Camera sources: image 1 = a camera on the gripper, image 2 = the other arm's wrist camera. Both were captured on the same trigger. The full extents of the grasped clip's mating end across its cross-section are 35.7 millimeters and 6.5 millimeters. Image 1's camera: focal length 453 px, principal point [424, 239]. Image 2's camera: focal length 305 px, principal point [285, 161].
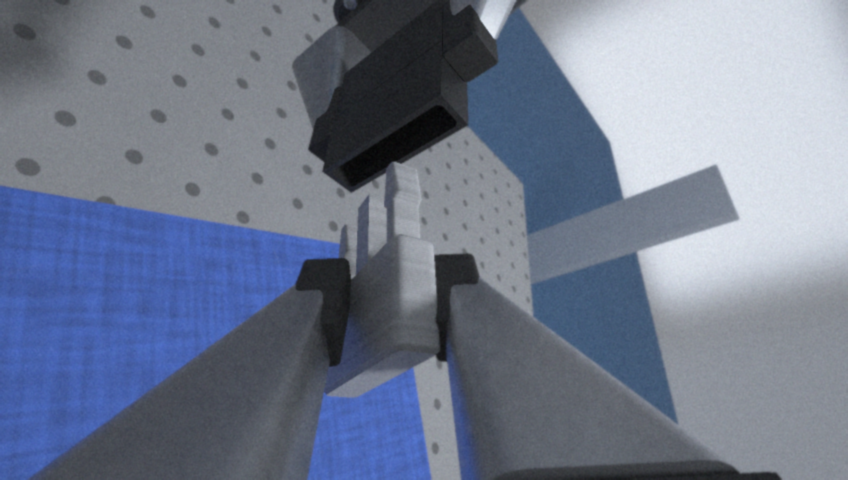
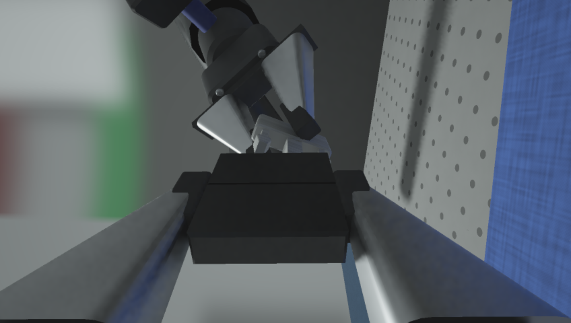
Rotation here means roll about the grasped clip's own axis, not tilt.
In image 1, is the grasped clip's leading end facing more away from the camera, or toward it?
away
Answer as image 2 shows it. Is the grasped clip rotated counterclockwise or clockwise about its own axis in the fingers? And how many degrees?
counterclockwise, 29°
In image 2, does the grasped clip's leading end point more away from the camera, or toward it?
toward
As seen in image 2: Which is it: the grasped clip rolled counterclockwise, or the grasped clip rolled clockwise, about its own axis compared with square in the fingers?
counterclockwise
